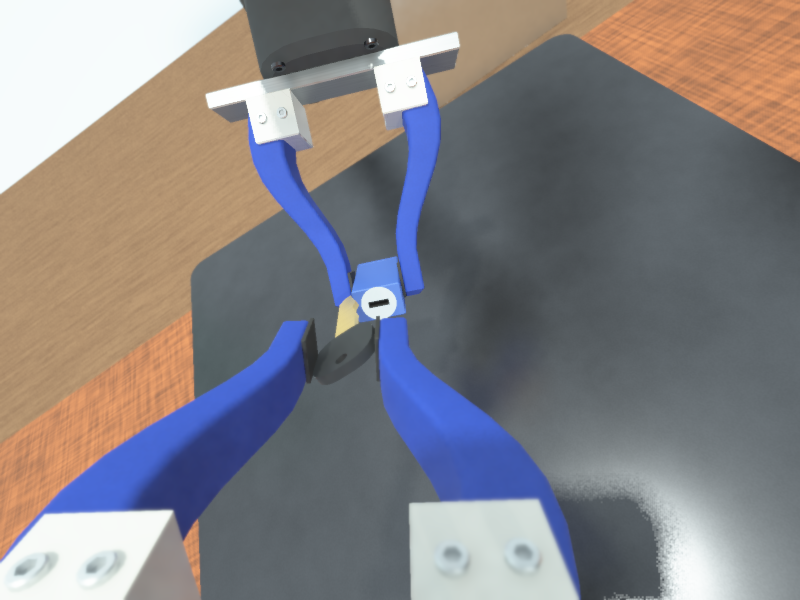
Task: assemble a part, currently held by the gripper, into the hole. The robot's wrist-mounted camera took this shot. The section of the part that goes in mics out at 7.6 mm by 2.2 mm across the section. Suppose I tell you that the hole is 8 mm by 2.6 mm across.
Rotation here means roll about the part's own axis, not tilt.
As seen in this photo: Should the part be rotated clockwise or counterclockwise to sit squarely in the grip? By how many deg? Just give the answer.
31.7° clockwise

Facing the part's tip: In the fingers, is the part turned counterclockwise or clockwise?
clockwise

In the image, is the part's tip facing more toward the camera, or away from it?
away

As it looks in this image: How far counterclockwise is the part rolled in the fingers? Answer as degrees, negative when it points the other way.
31.7

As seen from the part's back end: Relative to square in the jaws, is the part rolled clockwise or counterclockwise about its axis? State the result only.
counterclockwise
